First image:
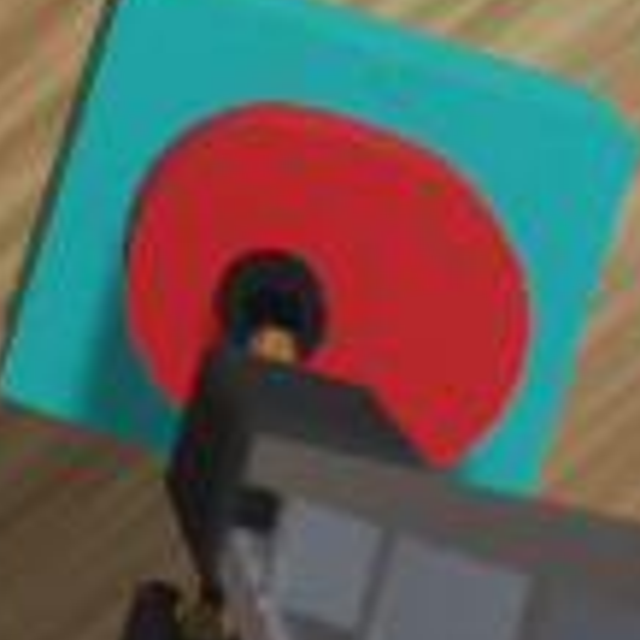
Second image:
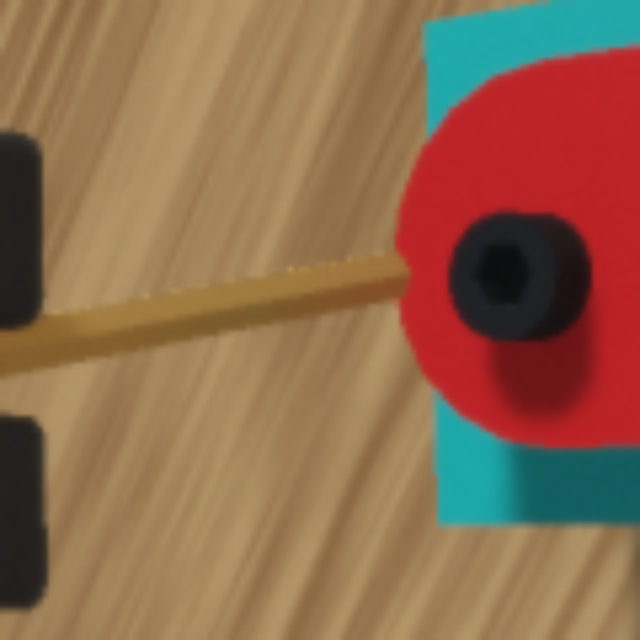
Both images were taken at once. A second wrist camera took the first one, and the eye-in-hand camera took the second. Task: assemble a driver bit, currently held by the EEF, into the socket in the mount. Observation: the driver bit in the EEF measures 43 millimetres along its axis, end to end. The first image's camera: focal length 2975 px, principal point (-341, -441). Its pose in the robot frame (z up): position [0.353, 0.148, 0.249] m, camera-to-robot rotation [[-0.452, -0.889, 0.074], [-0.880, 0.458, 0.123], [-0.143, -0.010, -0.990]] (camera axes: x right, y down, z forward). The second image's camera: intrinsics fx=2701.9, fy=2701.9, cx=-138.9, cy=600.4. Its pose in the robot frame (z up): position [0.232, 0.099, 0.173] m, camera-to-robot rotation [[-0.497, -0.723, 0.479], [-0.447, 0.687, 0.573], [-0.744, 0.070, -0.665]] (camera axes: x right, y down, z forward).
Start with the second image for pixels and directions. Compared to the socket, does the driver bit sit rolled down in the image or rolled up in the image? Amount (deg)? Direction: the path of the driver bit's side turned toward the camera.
Unclear from this view: somewhere between 8 degrees up and 21 degrees down. A closer look or another angle would help.
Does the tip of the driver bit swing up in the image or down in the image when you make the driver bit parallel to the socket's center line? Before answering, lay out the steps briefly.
Tip at (393, 275)
20 mm back along its center line: (130, 325)
If it were straight, that would be at (155, 271)
The difference has a component of 55.1 px down in the image
At about 19.41 px/mm, that's 55.1 / 19.41 = 2.8 mm
Its back end leans asin(2.8 / 20) = 8° that way, so its tip points up in the image
Answer: down
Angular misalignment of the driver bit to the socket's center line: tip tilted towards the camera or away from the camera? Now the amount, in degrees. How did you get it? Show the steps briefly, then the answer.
If it were straight, the driver bit would be seen about 37° from end-on
It's seen about 43° from end-on
Its back end leans 43 - 37 = 6° away from the camera, so its tip points towards the camera
Answer: 6 degrees towards
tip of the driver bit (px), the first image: (273, 348)
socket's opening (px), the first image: (272, 315)
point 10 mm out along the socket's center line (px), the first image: (281, 352)
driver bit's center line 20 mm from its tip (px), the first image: (245, 461)
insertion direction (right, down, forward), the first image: [0.14, 0.01, 0.99]
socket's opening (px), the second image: (500, 276)
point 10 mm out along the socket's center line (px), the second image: (396, 274)
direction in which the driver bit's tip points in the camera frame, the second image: [0.80, -0.20, 0.57]
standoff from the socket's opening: 9.6 mm
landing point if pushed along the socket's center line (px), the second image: (493, 277)
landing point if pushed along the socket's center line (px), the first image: (265, 313)
